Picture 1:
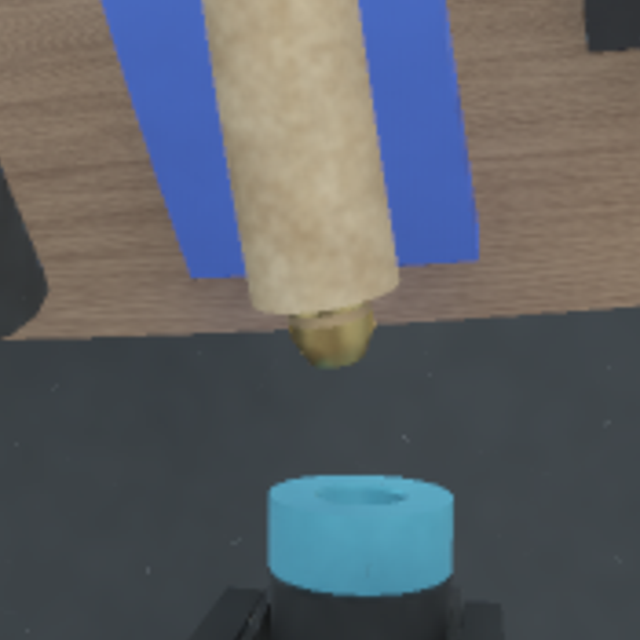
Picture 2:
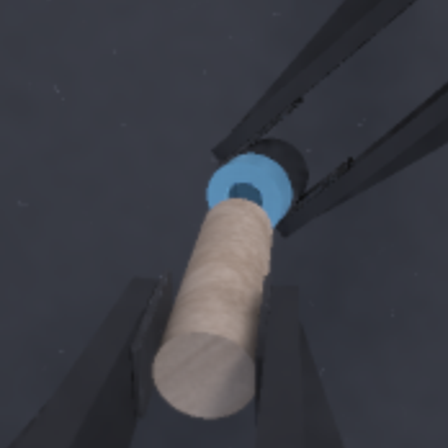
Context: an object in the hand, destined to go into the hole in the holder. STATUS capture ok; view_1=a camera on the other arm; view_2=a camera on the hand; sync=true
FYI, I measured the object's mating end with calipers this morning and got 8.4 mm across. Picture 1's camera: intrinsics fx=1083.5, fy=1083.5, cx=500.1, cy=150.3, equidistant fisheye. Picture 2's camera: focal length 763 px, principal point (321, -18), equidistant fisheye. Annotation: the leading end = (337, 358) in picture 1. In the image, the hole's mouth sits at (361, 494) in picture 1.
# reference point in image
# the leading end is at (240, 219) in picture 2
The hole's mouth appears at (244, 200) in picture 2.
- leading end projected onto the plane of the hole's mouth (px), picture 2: (261, 198)
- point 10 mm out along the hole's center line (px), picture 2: (228, 214)
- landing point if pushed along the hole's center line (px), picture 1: (335, 501)
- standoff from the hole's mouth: 15 mm
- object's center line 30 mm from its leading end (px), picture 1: (287, 54)
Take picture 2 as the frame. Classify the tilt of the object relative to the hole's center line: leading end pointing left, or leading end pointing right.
left
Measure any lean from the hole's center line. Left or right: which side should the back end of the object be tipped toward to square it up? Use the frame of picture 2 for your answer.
Left
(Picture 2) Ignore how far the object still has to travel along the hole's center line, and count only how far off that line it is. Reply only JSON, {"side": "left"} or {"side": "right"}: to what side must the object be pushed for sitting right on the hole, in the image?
{"side": "left"}
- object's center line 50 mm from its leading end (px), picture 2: (215, 326)
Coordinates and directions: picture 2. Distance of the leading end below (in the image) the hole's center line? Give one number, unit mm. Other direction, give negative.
-1
